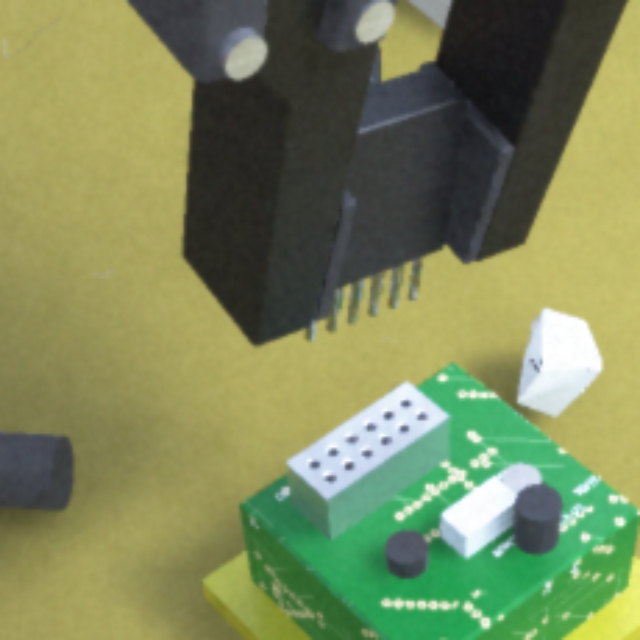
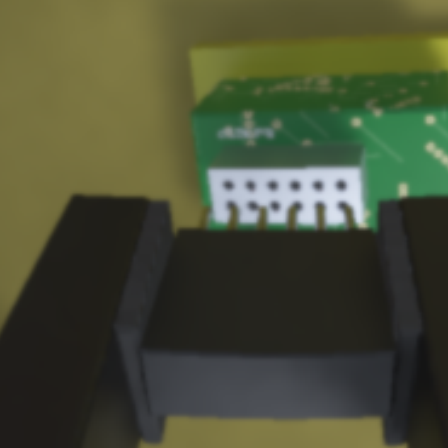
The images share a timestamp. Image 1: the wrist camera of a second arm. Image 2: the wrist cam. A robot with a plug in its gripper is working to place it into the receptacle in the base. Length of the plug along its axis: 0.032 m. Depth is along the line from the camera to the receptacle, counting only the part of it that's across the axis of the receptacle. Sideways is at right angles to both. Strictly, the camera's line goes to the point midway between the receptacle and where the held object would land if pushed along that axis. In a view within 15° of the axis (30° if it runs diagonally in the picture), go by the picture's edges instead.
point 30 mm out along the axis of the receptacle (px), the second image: (236, 307)
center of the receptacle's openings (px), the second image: (284, 196)
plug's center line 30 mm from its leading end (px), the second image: (268, 378)
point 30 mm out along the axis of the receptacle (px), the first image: (360, 285)
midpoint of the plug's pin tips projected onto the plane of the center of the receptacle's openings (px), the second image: (303, 162)
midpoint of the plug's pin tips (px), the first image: (354, 310)
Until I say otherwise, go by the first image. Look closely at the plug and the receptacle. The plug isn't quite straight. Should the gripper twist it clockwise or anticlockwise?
anticlockwise
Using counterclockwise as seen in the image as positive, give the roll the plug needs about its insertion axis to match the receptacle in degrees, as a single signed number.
4.4
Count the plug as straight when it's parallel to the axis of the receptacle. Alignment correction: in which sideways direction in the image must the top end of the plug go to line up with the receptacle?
Left
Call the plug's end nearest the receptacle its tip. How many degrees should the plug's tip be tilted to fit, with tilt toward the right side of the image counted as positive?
7.8°
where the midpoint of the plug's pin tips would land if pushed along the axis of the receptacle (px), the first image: (360, 405)
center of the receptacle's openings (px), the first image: (368, 439)
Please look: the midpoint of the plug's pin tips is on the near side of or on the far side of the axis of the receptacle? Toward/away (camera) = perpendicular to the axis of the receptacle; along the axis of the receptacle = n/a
far side
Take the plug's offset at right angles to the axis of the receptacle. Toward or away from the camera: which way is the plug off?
Away from the camera
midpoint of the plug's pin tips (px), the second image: (278, 222)
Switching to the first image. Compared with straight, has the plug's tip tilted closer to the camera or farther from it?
Closer to the camera.
